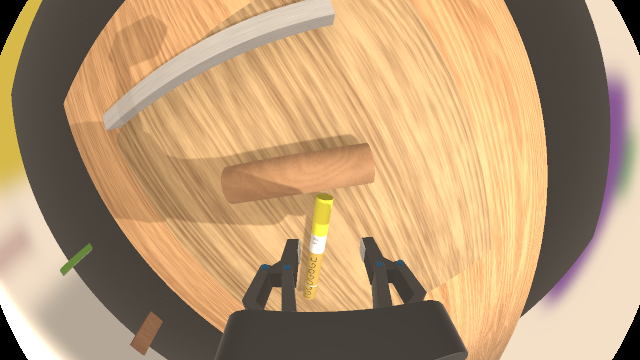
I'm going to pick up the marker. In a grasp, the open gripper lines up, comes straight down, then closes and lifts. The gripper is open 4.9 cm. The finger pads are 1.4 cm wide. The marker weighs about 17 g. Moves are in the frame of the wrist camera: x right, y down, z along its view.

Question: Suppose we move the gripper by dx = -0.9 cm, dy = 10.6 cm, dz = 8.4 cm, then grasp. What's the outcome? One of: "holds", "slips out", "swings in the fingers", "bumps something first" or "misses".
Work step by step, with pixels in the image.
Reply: Open fingertips: (301, 300) and (338, 299)
Their height above the table: 0.6 cm
Way in: clear.
Between the pads: nothing. They close 0.7 cm to the side of it.
Answer: misses

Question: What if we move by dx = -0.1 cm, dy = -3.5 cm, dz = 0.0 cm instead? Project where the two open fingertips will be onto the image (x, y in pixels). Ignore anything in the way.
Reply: (299, 203) and (360, 202)

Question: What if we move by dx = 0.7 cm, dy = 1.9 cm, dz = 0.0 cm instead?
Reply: (309, 267) and (367, 264)

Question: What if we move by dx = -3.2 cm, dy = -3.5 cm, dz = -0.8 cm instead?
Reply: (258, 203) and (321, 203)

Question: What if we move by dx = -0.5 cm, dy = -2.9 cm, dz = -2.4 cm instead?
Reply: (288, 216) and (359, 214)
